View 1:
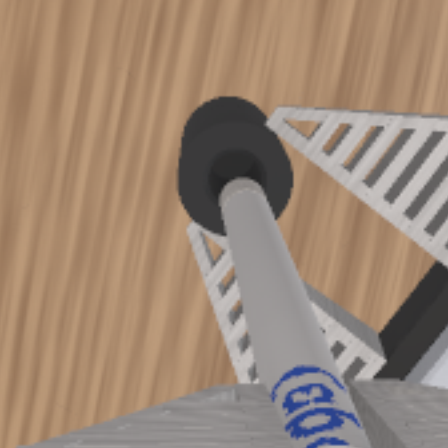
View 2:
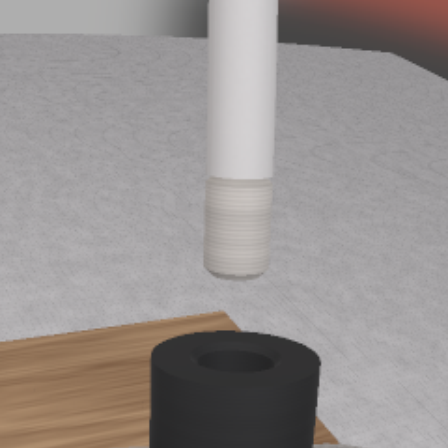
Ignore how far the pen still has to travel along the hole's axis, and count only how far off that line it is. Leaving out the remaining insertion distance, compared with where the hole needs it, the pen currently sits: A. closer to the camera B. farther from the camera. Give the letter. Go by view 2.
A
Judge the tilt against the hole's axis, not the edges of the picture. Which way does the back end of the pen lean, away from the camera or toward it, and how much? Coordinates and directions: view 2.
Toward the camera, 2 degrees.
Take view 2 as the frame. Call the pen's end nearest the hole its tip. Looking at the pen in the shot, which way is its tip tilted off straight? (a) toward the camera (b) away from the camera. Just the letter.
b
